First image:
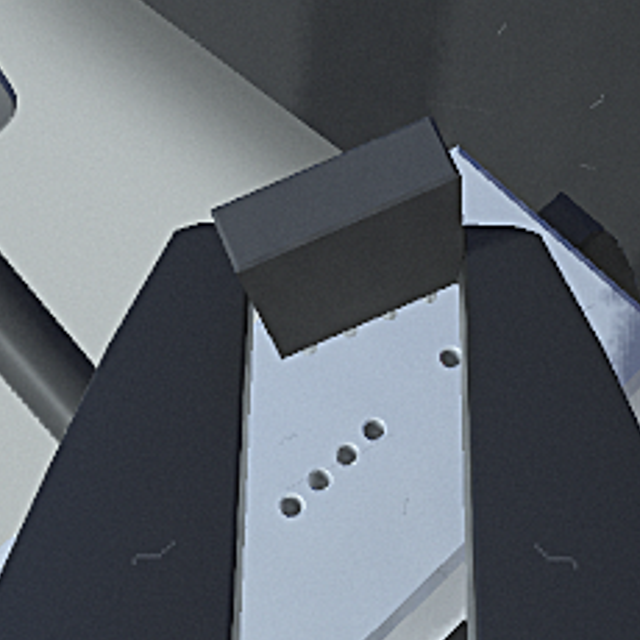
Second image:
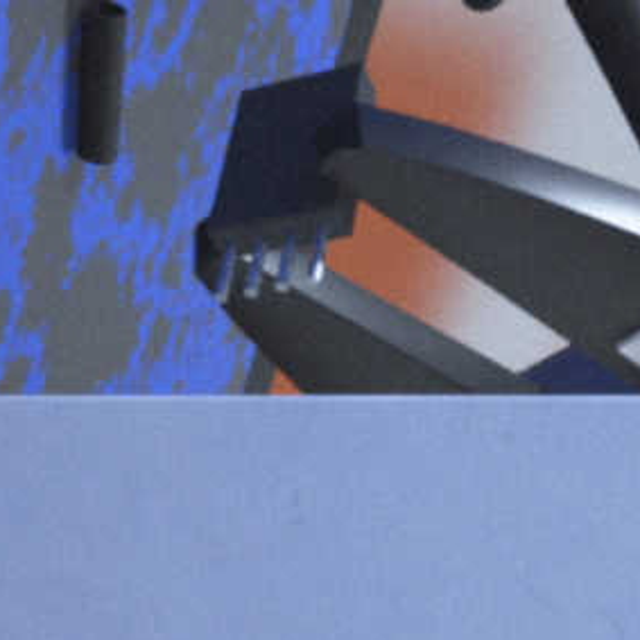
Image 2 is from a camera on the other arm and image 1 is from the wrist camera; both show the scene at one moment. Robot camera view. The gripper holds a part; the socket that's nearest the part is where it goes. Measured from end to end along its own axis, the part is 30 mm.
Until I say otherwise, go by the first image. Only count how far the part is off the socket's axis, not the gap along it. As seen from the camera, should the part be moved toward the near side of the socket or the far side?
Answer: near
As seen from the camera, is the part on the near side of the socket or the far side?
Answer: far
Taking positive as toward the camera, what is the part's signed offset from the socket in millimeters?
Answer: -5.2 mm
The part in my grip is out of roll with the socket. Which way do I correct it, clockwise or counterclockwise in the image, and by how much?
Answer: Counterclockwise, by 21°.
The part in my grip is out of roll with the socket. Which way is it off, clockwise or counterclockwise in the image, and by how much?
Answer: Clockwise, by 21°.
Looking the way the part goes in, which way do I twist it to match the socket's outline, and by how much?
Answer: Counterclockwise, 21°
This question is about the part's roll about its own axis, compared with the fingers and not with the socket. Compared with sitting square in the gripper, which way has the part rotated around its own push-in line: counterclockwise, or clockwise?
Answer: It has rotated counterclockwise, by 24 degrees.
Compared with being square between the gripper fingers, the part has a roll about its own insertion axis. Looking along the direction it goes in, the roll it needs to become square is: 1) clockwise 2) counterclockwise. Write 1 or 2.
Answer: 1
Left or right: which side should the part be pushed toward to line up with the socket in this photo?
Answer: left
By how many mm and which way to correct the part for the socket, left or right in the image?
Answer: 4.1 mm left
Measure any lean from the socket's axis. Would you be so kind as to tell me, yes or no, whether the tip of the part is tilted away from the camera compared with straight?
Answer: Yes
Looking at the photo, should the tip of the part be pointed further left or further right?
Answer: It should be pointed further left.
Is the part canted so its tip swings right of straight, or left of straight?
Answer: Right
